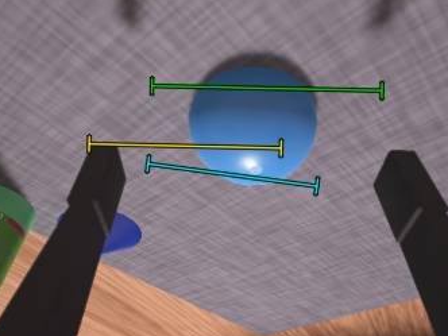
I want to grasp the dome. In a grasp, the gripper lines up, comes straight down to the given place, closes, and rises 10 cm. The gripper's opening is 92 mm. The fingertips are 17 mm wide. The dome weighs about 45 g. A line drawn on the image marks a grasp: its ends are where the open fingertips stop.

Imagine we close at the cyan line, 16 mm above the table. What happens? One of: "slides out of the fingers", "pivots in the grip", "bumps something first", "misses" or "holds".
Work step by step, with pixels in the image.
Open fingertips: (148, 163) and (316, 186)
Way in: clear.
The fingers overlap it by 11 mm from their tips.
They meet a corner or a slope.
That's too steep for friction to hold.
Answer: slides out of the fingers
